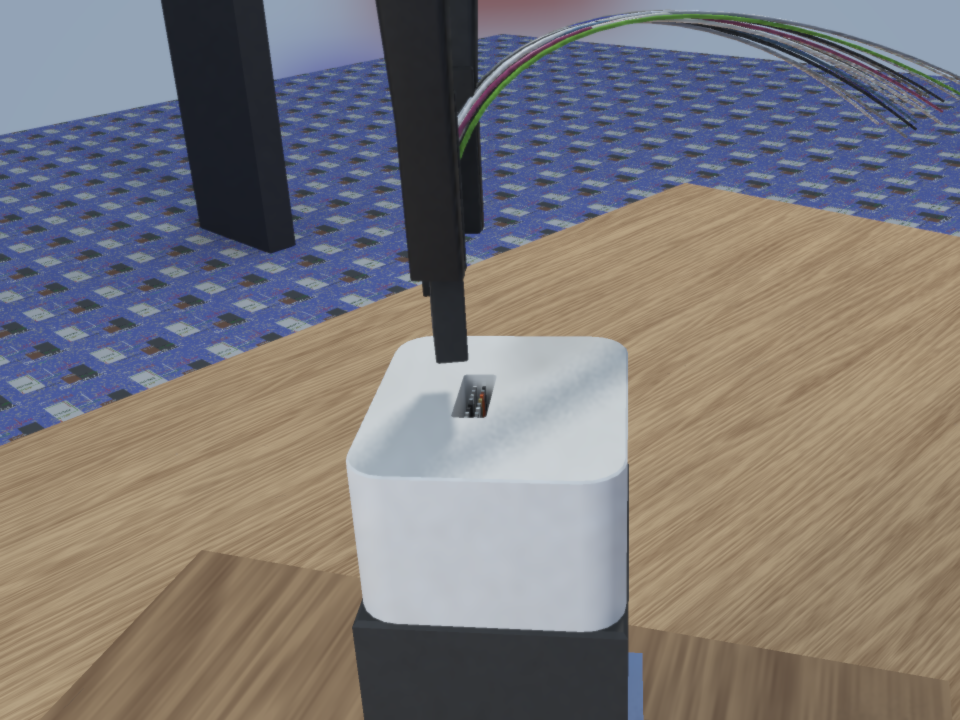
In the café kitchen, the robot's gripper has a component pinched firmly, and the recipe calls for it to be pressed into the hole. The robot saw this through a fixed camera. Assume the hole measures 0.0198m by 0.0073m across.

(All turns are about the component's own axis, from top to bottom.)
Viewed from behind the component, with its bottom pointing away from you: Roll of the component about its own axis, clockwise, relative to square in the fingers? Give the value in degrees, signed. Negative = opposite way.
-12
